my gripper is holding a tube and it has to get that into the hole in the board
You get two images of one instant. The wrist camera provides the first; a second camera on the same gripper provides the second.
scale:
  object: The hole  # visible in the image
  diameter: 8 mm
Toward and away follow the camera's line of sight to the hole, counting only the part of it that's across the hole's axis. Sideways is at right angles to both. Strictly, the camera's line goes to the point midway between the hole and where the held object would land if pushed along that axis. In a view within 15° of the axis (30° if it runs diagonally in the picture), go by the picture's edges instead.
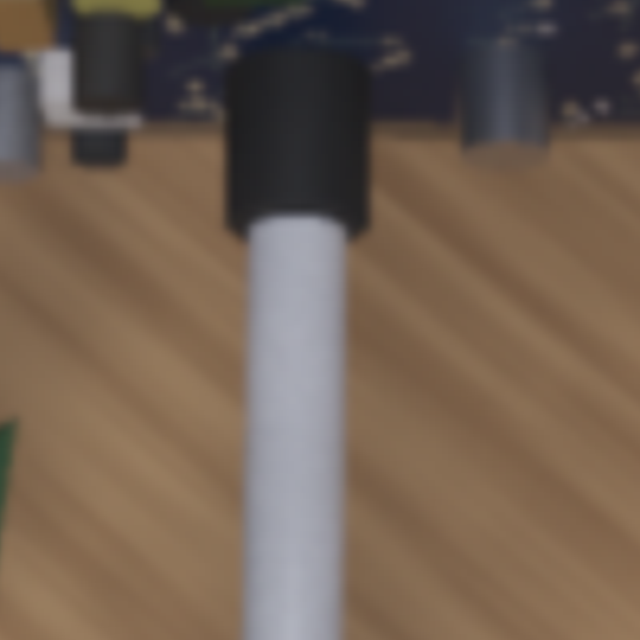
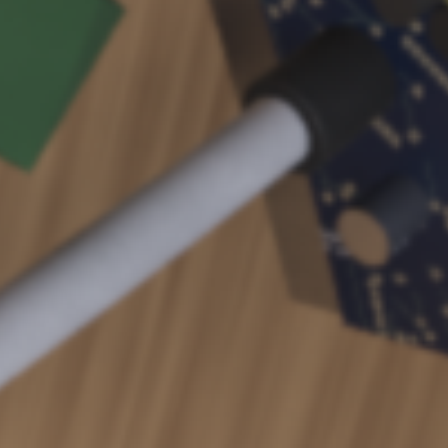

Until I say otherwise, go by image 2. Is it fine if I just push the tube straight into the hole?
Yes. It's lined up and straight, so guide it straight in.
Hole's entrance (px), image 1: (297, 229)
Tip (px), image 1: (297, 231)
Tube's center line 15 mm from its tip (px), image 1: (295, 417)
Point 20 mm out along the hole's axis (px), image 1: (296, 478)
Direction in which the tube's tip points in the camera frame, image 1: [0.01, -0.97, 0.26]
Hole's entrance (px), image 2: (281, 128)
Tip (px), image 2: (279, 129)
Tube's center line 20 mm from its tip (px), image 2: (152, 225)
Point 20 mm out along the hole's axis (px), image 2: (154, 225)
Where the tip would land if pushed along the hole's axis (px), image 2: (280, 128)
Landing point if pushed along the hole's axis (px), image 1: (297, 229)
